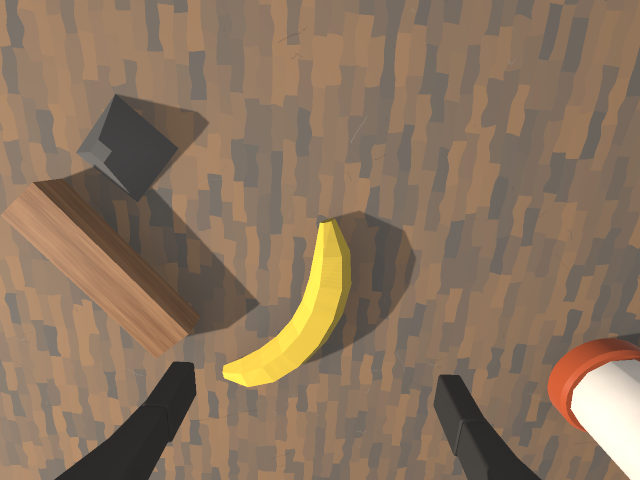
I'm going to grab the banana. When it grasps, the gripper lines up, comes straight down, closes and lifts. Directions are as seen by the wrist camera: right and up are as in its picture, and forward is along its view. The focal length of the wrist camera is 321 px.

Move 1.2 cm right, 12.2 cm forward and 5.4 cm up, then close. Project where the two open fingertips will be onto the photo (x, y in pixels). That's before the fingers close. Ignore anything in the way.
(270, 246) and (396, 251)

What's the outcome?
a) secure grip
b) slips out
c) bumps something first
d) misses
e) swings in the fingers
a
